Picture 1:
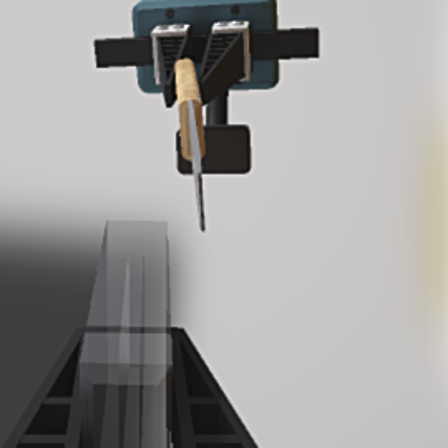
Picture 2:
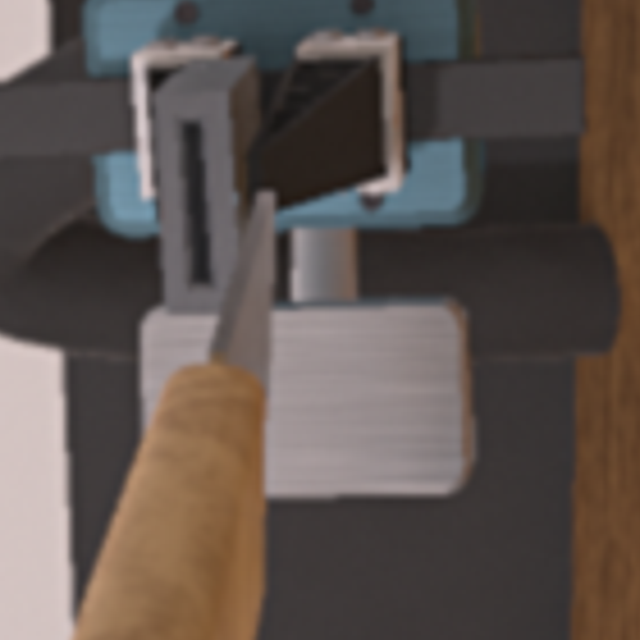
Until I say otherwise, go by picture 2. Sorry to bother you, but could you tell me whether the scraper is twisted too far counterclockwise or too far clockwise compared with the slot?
Clockwise
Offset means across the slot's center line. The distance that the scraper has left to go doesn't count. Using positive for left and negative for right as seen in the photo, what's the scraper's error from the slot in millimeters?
-15.2 mm
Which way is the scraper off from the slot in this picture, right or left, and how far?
Right, 15.2 mm
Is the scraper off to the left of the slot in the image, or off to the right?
It's off to the right.
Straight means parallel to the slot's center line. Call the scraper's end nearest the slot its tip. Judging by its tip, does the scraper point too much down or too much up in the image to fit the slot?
up
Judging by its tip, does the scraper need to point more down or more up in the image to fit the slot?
down
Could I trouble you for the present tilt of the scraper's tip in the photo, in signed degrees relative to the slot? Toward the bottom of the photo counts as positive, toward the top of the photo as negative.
-4.1°
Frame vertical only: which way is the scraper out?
Toward the top
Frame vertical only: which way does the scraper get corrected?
Toward the bottom
